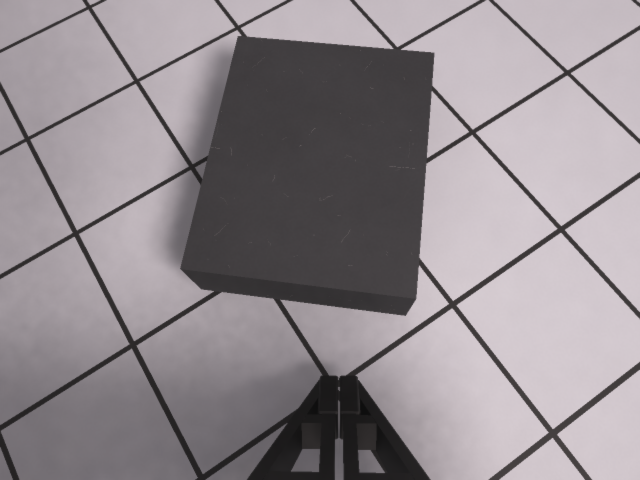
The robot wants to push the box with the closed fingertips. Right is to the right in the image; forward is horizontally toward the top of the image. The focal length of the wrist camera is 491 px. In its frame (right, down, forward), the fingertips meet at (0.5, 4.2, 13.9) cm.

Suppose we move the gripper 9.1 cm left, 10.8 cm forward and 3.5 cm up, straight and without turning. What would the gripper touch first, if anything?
The box
